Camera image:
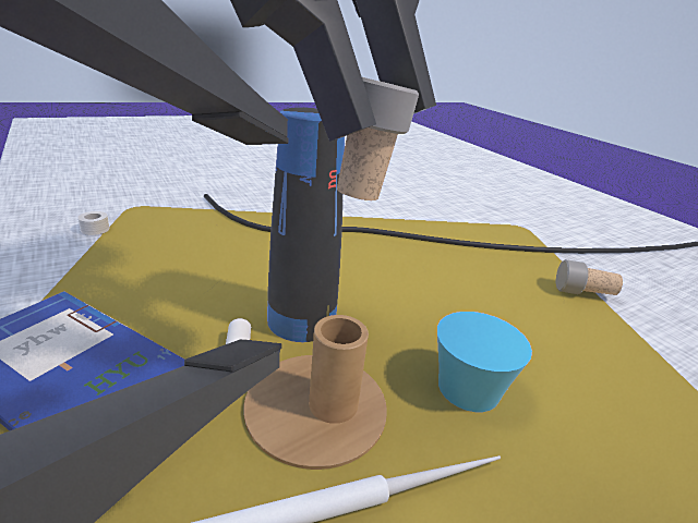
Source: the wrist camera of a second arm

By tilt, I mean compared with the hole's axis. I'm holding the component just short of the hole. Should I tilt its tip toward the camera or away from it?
Away from the camera.

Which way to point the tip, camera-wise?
Away from the camera.

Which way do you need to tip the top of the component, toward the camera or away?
toward

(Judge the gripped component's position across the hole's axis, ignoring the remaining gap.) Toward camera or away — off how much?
2 mm away from the camera.

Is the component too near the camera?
No

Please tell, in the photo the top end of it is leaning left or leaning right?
right

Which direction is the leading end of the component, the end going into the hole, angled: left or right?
left
